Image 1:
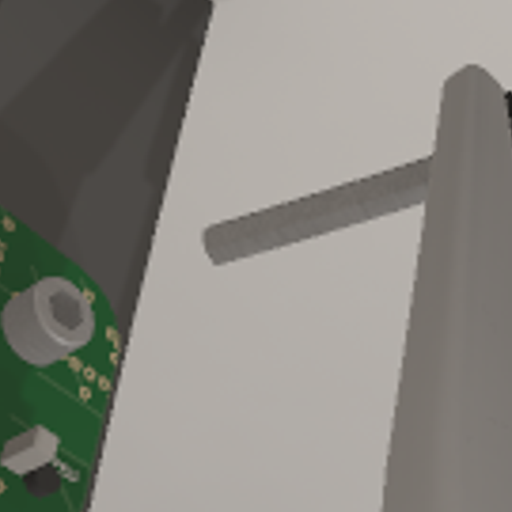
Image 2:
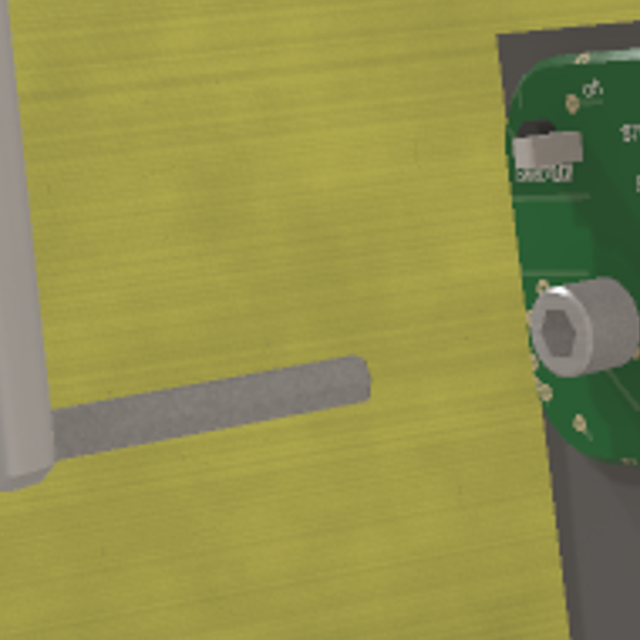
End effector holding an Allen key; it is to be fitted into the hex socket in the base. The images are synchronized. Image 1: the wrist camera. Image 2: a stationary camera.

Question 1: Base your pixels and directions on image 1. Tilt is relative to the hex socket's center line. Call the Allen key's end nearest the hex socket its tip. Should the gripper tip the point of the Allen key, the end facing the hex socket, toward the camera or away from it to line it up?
Away from it

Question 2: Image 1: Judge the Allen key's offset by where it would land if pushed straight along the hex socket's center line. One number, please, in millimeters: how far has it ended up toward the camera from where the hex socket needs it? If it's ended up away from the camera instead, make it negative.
-2.0 mm

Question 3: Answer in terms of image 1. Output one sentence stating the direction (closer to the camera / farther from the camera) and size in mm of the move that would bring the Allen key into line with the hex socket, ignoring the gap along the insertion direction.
Move it 2.0 mm closer to the camera.

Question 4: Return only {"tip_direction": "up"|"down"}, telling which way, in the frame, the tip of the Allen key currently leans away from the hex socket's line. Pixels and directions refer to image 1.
{"tip_direction": "up"}

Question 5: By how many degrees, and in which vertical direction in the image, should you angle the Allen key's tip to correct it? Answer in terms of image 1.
14° down

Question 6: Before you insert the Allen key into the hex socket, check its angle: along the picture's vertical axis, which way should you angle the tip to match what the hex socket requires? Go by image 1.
Down

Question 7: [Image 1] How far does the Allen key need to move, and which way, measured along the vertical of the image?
2.3 mm toward the top

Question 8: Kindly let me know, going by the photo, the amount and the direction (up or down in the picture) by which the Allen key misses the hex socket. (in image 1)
Down, 2.3 mm

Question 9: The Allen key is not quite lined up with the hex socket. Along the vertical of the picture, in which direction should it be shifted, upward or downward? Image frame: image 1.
Upward
